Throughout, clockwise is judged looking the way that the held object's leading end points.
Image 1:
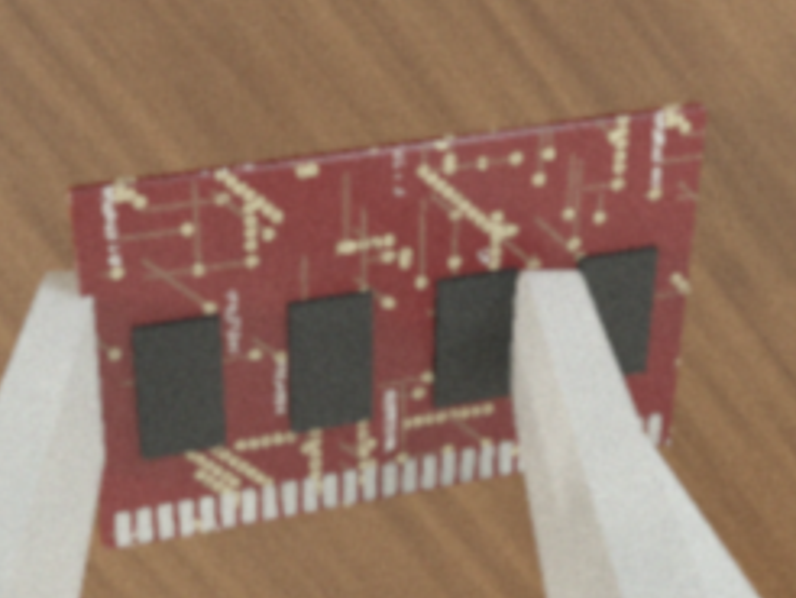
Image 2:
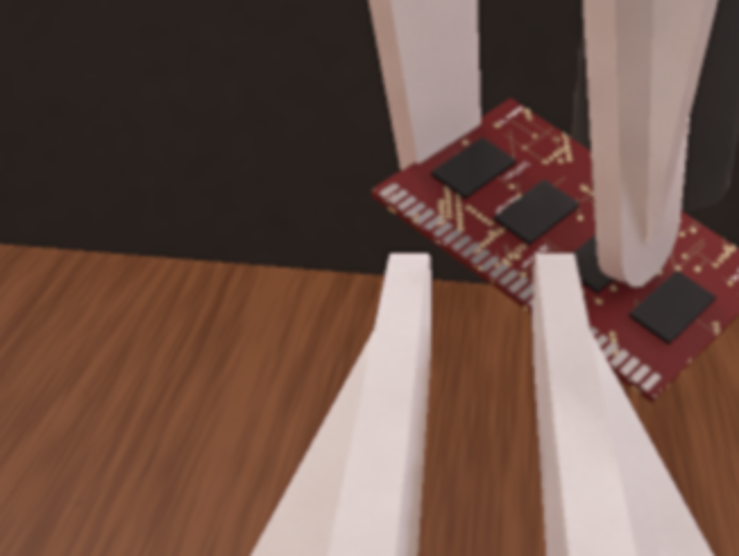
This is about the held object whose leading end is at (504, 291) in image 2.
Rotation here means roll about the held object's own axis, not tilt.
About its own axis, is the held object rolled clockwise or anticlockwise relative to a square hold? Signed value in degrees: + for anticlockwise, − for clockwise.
+16.9
